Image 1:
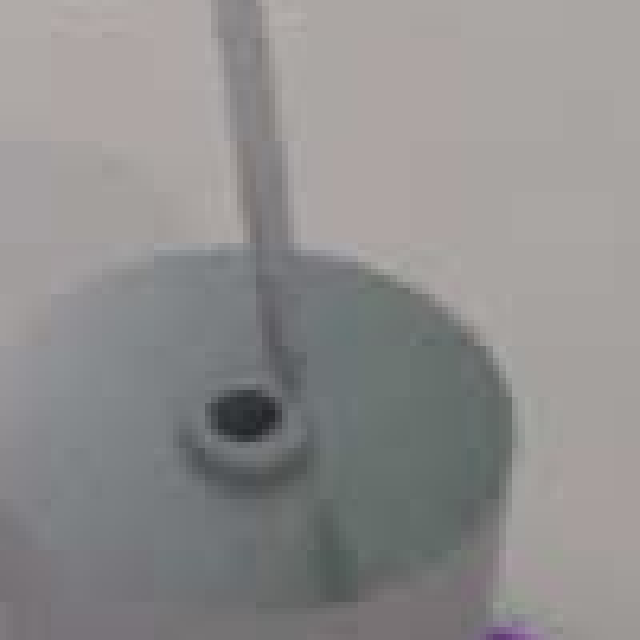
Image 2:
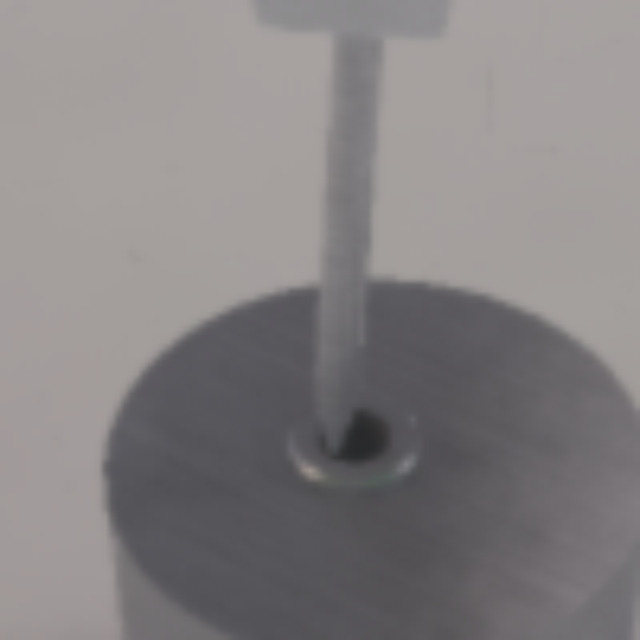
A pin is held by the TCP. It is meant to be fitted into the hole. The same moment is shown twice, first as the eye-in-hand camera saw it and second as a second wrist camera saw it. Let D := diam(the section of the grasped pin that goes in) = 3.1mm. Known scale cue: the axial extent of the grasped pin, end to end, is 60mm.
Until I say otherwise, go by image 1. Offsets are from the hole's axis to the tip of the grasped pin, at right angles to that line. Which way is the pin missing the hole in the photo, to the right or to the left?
It's missing it to the right.

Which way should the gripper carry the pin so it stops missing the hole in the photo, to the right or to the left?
It should carry it to the left.

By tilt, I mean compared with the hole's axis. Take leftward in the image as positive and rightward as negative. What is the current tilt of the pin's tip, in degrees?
-8°

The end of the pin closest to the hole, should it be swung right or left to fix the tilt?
It should be swung left.

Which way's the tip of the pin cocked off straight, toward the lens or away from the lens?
Toward
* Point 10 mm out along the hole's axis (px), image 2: (353,330)
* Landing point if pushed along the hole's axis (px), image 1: (295,424)
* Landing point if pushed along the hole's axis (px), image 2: (333,469)
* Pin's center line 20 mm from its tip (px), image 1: (262,176)
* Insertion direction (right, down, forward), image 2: [-0.02, 0.86, 0.52]
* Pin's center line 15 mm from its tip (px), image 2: (344,269)
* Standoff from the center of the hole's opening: 2 mm
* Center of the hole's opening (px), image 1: (245,415)
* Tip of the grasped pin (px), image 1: (296,407)
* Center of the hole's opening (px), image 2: (354,436)
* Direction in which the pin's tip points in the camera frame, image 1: [0.12, 0.87, 0.48]
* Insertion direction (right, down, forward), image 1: [-0.01, 0.86, 0.51]
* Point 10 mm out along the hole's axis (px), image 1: (248,309)
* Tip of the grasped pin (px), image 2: (333,452)
